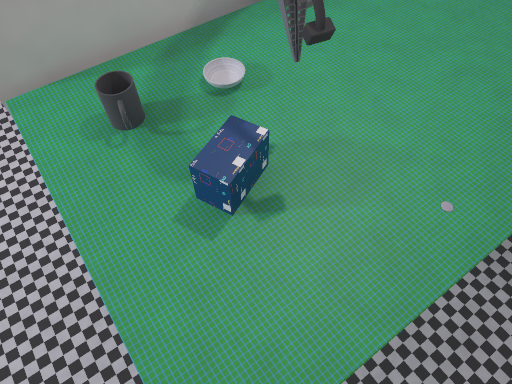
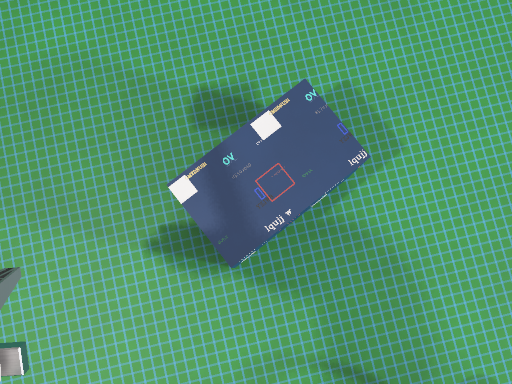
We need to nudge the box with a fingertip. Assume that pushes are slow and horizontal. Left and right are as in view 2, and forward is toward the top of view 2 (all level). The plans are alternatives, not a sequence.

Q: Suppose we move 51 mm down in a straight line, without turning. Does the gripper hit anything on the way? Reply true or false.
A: false

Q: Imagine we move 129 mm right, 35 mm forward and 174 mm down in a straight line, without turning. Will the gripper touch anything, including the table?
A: Yes.

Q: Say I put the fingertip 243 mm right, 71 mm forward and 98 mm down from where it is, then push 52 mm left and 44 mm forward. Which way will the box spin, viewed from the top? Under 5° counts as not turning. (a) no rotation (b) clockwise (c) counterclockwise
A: c

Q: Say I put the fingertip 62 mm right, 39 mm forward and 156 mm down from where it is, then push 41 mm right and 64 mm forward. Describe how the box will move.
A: It slides, and turns clockwise by about 25° (seen from above).

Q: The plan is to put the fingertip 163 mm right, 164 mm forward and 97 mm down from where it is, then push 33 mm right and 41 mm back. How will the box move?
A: It slides, and turns clockwise by about 20° (seen from above).

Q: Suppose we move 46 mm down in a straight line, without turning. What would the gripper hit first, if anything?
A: Nothing

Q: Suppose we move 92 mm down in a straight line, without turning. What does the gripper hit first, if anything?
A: Nothing

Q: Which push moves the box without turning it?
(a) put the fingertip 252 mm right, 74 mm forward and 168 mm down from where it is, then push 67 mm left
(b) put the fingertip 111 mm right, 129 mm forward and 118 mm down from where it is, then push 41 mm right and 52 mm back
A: (b)
